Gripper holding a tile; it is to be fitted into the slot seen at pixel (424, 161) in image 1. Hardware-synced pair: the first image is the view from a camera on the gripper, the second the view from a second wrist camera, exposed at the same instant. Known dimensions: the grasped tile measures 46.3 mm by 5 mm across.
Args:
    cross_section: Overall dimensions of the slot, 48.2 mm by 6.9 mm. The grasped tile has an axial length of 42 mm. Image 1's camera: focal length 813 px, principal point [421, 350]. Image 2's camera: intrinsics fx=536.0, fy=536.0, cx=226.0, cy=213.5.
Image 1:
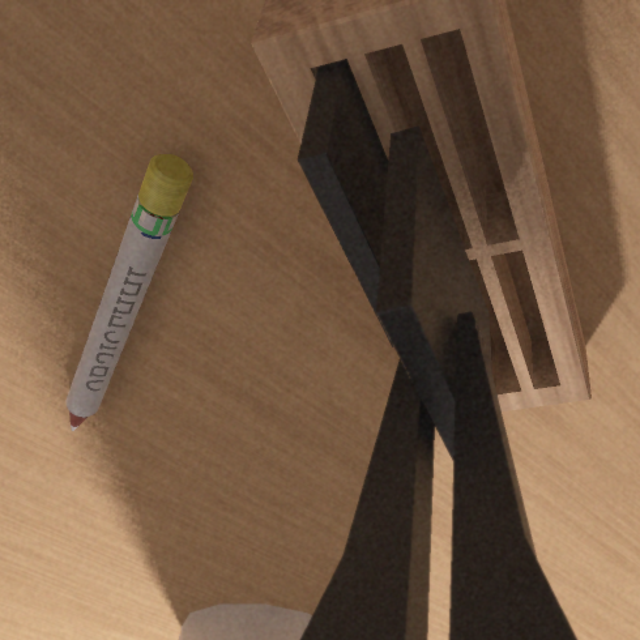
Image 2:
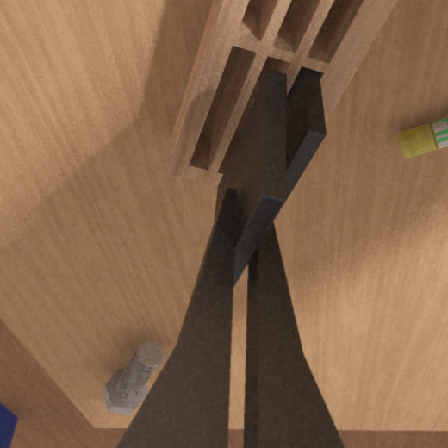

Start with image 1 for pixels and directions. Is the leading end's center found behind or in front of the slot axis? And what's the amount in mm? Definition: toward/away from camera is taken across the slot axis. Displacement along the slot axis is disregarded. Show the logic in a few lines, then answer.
Image 1: leading end at [445, 232], slot at [424, 161]
Image 2: leading end at [248, 136], slot at [250, 123]
Let g be the gap along the axis, d the offset away from image 1's camera, and s the offset to the right in image 1
s ≈ 4.6 mm
In image 1 it looks 12.6 mm out along the axis: 0.6 g + 0.8 d - 0.02 s = 12.6
In image 2 it looks 3.6 mm out along the axis: 0.65 g - 0.61 d - 0.46 s = 3.6
Solving: g = 13.9 mm, d = 5.4 mm
Answer: 5.4 mm behind
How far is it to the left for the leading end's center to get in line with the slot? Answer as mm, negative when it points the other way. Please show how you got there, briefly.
Leading end at [445, 232], slot at [424, 161]
Gap along the axis ≈ 13.9 mm
Pushed straight in, it lands at [446, 185]
Its miss has a component of 23.6 px to the right
Scale that way ≈ 5.15 px/mm
Offset = 23.6 / 5.15 = 4.6 mm
Answer: 4.6
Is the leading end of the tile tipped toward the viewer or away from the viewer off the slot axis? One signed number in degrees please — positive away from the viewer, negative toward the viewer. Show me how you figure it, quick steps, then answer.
If it were straight, the tile would be seen about 42° from end-on
It's seen about 40° from end-on
Its rear end leans 42 - 40 = 2° toward the viewer, so its leading end points away from the viewer
Answer: 2
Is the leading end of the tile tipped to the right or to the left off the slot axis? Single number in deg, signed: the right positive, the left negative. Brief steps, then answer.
Leading end at [445, 232]
30 mm back along its center line: [444, 353]
If it were straight, that would be at [440, 357]
The difference has a component of 3.9 px to the right
At about 6.2 px/mm, that's 3.9 / 6.2 = 0.6 mm
Its rear end leans asin(0.6 / 30) = 1° that way, so its leading end points to the left
Answer: -1
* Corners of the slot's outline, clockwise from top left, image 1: [364, 53], [402, 43], [472, 248], [441, 254]
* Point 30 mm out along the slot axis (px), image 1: [417, 271]
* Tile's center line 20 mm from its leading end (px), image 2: [244, 189]
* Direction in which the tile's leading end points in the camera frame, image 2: [0.08, -0.77, 0.63]
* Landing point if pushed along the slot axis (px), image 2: [249, 105]
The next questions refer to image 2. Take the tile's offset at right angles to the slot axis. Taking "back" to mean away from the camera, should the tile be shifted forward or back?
back
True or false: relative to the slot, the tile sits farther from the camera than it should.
False
